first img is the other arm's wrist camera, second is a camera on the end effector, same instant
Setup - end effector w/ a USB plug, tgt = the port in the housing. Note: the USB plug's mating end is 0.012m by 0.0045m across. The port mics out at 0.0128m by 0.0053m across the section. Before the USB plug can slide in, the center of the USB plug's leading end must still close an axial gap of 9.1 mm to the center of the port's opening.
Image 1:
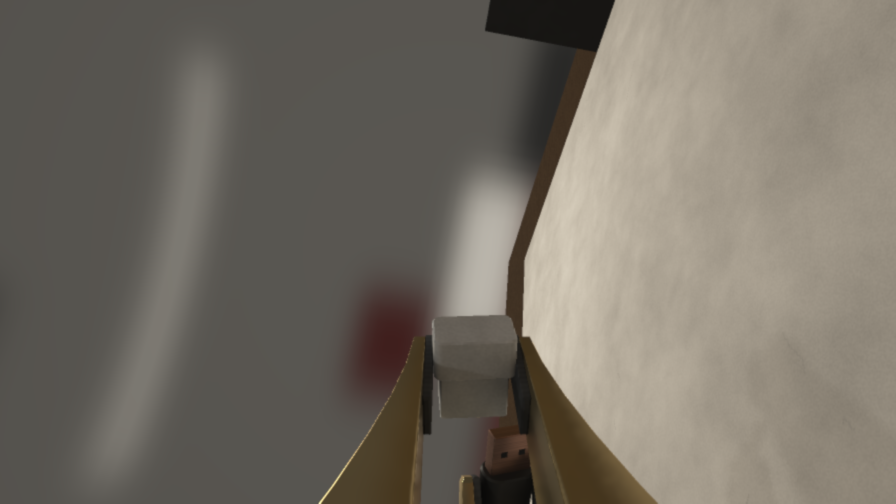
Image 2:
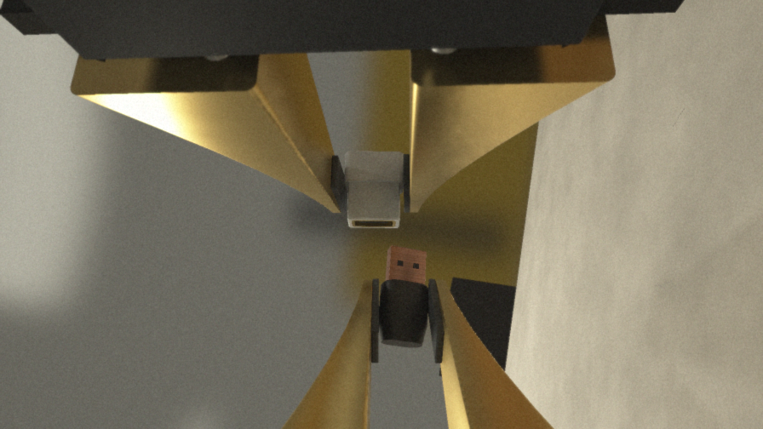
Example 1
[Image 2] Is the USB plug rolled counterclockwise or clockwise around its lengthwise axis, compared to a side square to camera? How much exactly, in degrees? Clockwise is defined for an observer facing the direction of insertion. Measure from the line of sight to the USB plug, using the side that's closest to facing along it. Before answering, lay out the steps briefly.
Across its tip, its midline runs from [389, 247] to [424, 253]
Square to the camera, that would run from [388, 249] to [425, 251]
So it's rolled about 17° clockwise
Final answer: Clockwise, 17°
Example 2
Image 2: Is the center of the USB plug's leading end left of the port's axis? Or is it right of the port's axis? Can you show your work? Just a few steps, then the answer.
Tip at [406, 250], port at [373, 223]
Gap along the axis ≈ 9.1 mm
Pushed straight in, it lands at [406, 224]
Its miss has a component of 32.9 px right
Scale that way ≈ 2.99 px/mm
Offset = 32.9 / 2.99 = 11.0 mm
Final answer: Right
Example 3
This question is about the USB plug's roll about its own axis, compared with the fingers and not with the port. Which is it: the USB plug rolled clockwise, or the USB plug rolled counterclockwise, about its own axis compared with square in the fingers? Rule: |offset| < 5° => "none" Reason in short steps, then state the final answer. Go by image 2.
Across its tip, its midline runs from [389, 247] to [424, 253]
Square in the fingers, that would run from [388, 249] to [425, 251]
So it's rolled about 16° clockwise
Final answer: Clockwise
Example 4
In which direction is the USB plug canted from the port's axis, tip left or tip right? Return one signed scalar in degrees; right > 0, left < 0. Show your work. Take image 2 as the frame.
Tip at [406, 250]
30 mm back along its center line: [401, 343]
If it were straight, that would be at [407, 345]
The difference has a component of 6.5 px left
At about 3.31 px/mm, that's 6.5 / 3.31 = 2.0 mm
Its back end leans asin(2.0 / 30) = 4° that way, so its tip points right
Final answer: 4
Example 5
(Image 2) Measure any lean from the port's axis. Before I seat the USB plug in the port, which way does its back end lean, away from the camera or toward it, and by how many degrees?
Toward the camera, by 7 degrees.
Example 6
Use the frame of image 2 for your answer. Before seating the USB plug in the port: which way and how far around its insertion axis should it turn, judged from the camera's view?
counterclockwise 15°
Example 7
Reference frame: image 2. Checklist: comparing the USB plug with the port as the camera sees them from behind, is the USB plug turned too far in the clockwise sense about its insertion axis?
Yes
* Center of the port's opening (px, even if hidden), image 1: [471, 405]
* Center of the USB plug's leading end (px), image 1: [511, 430]
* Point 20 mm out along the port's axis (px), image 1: [470, 462]
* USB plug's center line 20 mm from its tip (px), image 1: [504, 490]
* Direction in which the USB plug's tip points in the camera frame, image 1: [0.06, -0.95, -0.30]
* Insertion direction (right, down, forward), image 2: [0.01, -0.94, 0.34]
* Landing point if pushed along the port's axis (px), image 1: [513, 403]
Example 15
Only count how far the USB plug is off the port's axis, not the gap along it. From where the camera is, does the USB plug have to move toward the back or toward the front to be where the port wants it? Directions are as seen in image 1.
front
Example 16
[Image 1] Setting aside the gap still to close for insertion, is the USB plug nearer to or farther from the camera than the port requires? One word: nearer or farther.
farther
